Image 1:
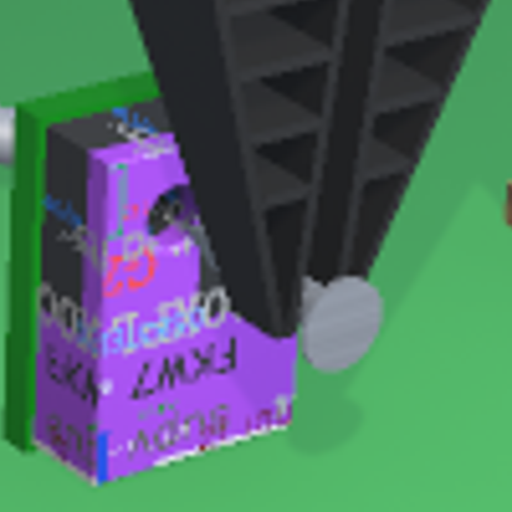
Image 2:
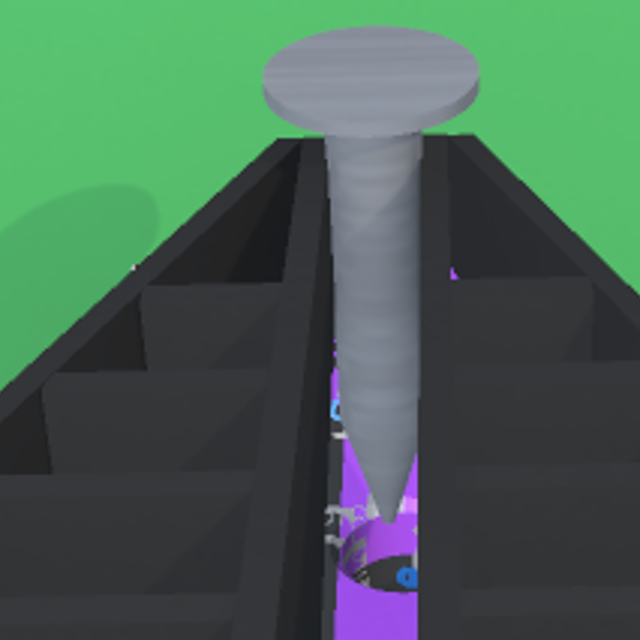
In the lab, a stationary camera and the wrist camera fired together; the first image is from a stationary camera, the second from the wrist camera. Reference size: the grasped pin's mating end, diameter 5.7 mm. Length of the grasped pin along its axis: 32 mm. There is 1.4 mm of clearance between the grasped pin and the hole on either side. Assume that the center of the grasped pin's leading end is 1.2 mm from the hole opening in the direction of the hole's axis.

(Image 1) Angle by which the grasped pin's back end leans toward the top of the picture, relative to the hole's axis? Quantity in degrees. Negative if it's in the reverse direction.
0.0

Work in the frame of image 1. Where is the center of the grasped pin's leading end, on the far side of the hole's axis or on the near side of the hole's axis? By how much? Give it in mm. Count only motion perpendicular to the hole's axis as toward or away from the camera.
Far side, 1 mm

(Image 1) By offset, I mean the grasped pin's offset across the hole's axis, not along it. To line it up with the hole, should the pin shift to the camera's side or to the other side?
the camera's side
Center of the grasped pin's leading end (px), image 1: (187, 227)
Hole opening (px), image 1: (175, 219)
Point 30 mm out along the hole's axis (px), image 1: (318, 309)
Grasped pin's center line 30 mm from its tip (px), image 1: (331, 318)
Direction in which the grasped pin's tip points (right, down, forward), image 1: [-0.63, -0.44, 0.64]
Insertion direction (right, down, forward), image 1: [-0.63, -0.44, 0.64]
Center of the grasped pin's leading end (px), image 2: (388, 520)
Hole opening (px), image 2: (405, 543)
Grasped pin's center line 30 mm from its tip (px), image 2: (372, 110)
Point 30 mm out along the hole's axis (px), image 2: (390, 136)
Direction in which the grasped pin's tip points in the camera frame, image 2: [0.02, 0.85, 0.52]
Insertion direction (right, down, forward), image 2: [0.02, 0.85, 0.52]
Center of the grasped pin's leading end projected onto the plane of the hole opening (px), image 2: (389, 535)
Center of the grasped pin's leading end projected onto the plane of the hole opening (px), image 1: (182, 223)
